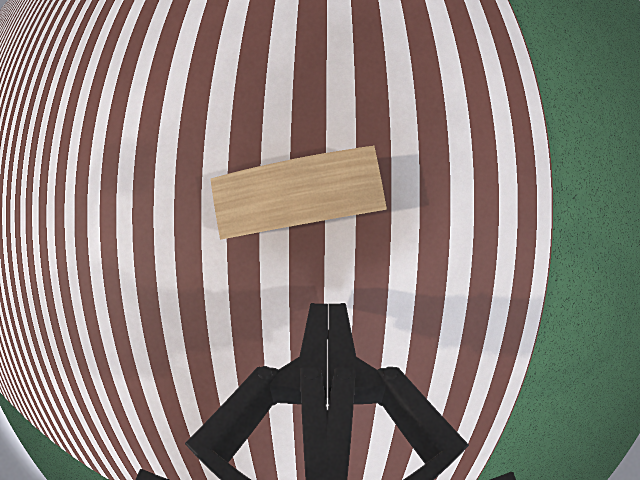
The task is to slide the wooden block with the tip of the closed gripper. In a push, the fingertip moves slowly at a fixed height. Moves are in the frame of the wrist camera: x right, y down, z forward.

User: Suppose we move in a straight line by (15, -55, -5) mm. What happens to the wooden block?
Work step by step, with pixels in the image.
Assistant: The push goes from (328, 312) to (361, 191).
In the image, it goes mostly up.
The center of mass is at (298, 194).
The push's line passes right of the center of mass.
Pushing up, right of the center of mass, turns it counterclockwise.
Answer: It slides, and turns counterclockwise by about 20° (seen from above).

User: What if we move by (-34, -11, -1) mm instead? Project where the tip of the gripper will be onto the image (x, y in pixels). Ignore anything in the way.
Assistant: (253, 289)

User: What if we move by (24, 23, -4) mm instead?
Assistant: (377, 358)

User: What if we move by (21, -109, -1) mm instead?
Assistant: (369, 91)

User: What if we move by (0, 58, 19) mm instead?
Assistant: (326, 394)

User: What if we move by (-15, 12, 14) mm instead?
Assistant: (299, 327)

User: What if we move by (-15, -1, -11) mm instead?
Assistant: (293, 317)
